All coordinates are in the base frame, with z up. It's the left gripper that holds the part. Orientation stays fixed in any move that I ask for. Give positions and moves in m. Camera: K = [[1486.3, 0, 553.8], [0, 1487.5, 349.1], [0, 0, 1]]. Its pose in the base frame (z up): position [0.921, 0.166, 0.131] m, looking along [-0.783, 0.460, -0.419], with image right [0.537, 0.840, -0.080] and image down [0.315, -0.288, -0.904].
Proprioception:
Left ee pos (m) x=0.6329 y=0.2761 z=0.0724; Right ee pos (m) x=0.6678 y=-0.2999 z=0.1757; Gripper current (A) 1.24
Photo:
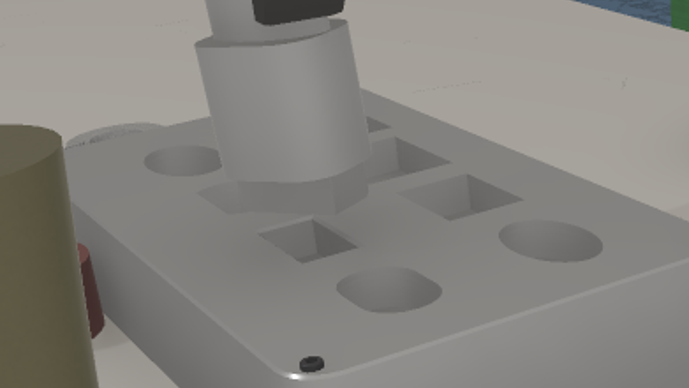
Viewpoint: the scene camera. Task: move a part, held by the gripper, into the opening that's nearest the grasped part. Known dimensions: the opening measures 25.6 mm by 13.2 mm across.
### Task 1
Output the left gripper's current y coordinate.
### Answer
0.2761

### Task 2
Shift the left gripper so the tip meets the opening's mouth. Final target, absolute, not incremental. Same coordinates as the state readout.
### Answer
x=0.6303 y=0.2761 z=0.0640

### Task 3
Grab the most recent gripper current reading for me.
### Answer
1.24 A
